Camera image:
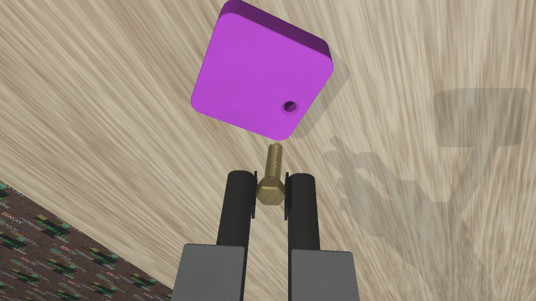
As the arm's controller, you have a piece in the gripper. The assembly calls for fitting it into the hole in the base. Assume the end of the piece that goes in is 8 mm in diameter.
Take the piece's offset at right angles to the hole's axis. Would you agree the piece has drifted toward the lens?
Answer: Yes
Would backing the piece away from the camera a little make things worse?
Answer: No
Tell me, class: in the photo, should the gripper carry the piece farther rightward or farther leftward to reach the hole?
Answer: It should carry it farther rightward.
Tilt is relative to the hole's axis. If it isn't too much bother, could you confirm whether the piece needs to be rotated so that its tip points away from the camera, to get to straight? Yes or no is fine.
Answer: No
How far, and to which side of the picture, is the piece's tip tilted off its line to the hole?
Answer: 4° to the right
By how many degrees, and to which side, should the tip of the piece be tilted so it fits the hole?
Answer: 4° to the left
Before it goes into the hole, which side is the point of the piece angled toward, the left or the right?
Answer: It's angled toward the right.
